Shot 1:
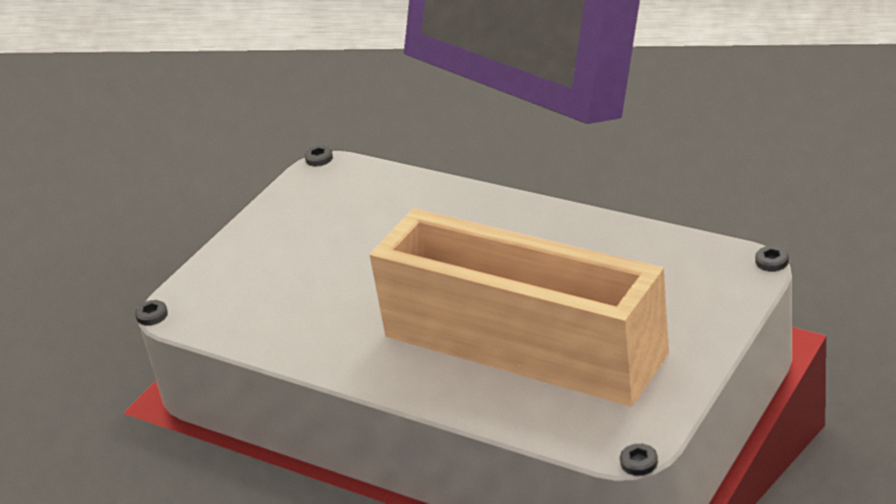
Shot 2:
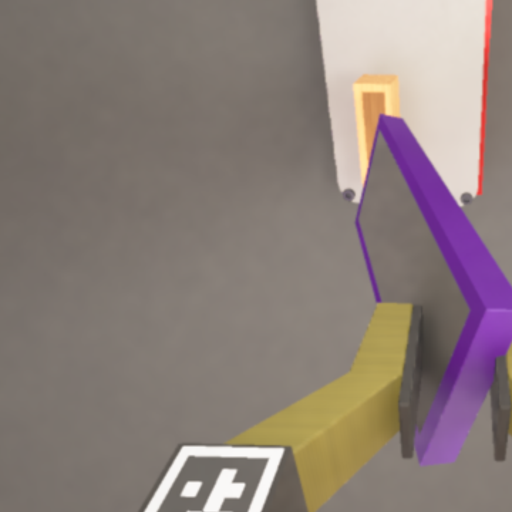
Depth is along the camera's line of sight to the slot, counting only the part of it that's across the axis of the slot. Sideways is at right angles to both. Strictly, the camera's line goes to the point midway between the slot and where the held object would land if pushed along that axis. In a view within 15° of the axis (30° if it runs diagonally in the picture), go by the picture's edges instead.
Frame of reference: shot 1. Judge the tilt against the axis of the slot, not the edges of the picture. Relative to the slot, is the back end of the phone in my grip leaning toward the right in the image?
Yes
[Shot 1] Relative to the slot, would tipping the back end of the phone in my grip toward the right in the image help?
No
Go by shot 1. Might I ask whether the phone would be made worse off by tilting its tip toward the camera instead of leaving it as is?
Yes
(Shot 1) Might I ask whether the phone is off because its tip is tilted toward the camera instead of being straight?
Yes
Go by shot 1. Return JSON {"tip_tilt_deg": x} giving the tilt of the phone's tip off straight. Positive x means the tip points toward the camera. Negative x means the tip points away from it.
{"tip_tilt_deg": 15}
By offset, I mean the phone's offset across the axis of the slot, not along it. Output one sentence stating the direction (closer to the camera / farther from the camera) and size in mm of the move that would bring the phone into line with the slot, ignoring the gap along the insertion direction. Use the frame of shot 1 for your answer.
Move it 6.2 mm closer to the camera.
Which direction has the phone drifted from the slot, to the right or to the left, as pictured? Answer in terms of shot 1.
It has drifted to the right.
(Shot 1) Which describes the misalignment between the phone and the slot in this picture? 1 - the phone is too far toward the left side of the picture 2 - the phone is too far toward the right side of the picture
2
